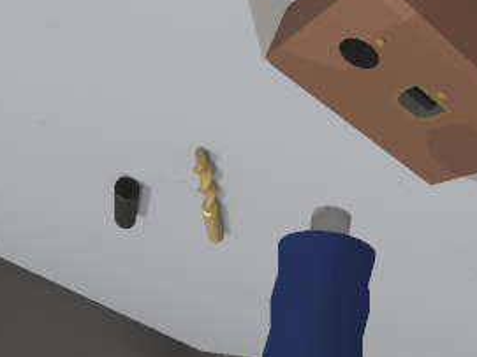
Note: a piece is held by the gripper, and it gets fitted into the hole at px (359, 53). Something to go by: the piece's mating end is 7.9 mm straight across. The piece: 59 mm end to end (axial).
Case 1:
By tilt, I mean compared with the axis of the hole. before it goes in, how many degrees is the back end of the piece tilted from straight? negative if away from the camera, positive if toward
+5°
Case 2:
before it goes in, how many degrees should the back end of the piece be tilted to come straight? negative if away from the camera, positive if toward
-5°
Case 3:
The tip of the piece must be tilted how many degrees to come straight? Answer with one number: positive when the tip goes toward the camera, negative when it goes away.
+5°
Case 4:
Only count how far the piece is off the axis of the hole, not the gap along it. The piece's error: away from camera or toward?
Away from the camera.
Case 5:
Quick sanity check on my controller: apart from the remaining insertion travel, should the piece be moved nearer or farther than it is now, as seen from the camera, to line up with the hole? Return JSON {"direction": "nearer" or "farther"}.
{"direction": "nearer"}
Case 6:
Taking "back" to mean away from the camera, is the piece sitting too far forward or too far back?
too far back
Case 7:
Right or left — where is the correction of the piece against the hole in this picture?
Left
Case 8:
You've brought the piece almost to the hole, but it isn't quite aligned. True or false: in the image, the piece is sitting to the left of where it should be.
False
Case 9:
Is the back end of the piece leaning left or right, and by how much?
Right, 14°
